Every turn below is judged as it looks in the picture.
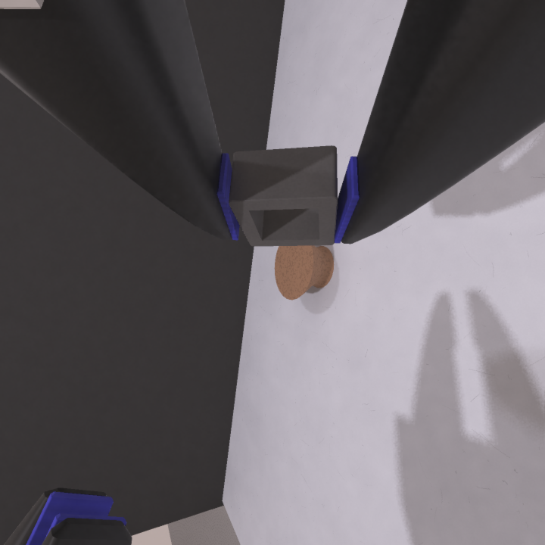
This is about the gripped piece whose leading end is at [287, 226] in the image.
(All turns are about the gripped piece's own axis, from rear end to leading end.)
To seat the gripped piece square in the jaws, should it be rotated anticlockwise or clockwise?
clockwise

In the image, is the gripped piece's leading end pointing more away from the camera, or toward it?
toward
